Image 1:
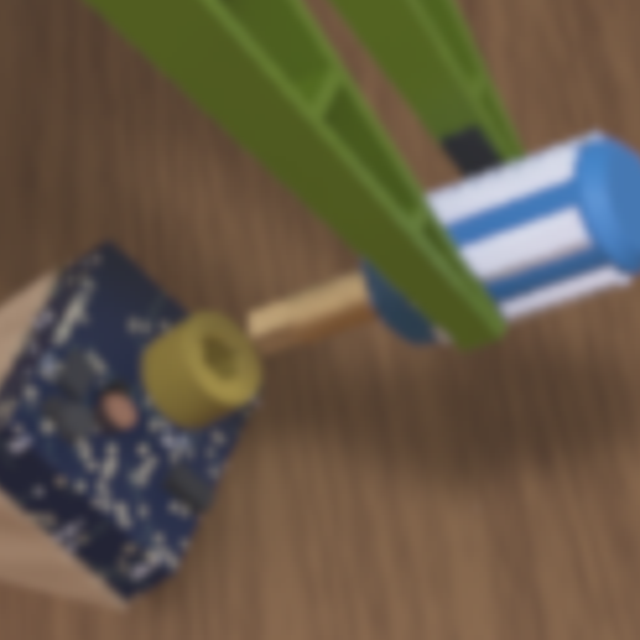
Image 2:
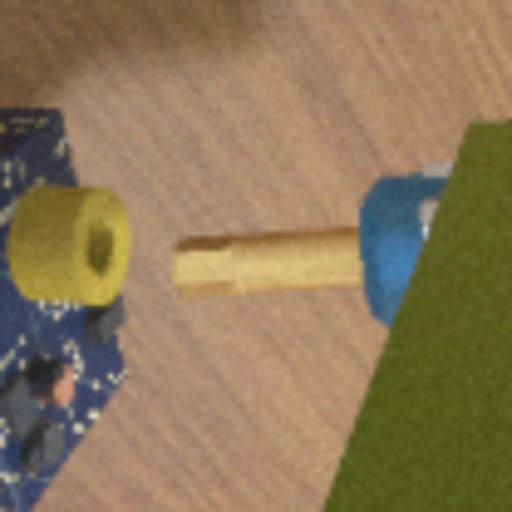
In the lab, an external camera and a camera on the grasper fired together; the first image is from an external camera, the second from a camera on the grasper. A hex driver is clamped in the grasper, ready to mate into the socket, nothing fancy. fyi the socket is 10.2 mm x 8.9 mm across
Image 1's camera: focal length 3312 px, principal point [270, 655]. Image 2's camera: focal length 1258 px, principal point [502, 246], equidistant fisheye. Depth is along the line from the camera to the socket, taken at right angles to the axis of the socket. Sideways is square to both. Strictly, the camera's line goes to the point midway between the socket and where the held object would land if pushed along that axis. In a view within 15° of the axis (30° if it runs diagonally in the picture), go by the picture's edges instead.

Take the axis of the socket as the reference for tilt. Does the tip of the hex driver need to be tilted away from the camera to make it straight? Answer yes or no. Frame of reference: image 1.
yes

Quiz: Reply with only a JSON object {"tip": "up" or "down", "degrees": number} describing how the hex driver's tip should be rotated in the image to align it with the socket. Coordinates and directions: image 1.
{"tip": "down", "degrees": 11}

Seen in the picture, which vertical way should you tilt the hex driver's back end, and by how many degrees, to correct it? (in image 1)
Up, 11°

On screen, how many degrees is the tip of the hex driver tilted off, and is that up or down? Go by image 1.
11°, up

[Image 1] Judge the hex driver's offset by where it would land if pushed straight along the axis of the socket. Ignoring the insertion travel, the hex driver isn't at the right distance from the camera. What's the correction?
Move it farther from the camera.

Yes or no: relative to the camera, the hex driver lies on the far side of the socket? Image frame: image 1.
No

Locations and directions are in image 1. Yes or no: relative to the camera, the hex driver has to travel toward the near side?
No
